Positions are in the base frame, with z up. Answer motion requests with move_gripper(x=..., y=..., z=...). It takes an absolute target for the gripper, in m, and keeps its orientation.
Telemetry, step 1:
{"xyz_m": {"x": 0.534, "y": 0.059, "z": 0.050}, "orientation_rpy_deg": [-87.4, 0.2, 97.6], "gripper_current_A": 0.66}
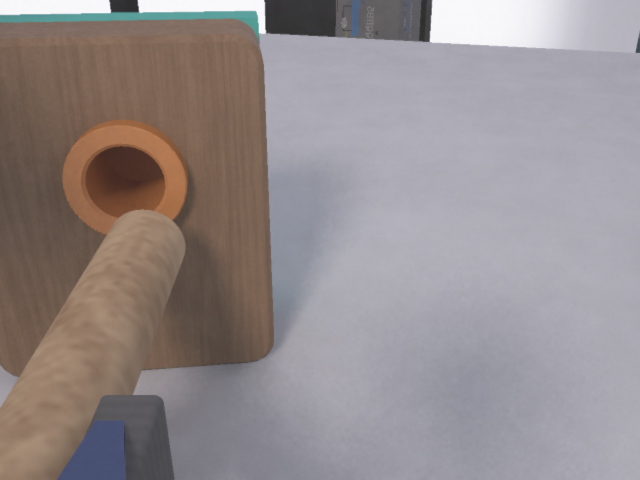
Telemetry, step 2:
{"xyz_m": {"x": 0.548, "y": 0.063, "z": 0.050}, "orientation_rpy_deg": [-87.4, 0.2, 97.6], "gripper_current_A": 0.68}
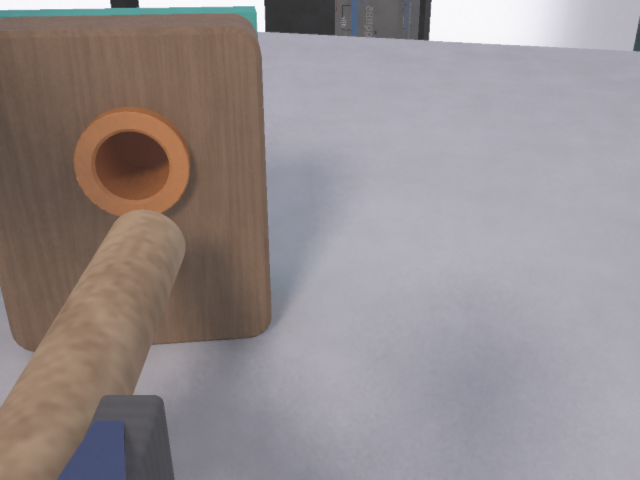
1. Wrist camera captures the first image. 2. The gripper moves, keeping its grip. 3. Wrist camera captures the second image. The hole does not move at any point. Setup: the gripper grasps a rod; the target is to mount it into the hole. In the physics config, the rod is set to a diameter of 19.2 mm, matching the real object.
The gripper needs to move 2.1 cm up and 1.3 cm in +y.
move_gripper(x=0.548, y=0.076, z=0.071)
